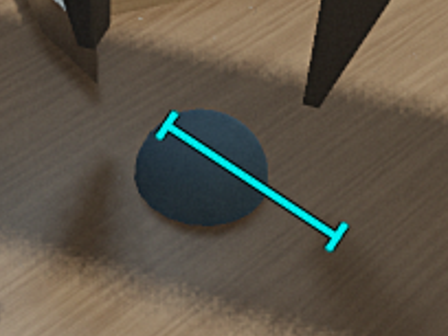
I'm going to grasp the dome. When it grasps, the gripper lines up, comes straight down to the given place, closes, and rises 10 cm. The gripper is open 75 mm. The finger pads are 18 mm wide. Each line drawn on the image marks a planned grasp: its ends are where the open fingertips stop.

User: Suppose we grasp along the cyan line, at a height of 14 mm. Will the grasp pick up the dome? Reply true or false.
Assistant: false
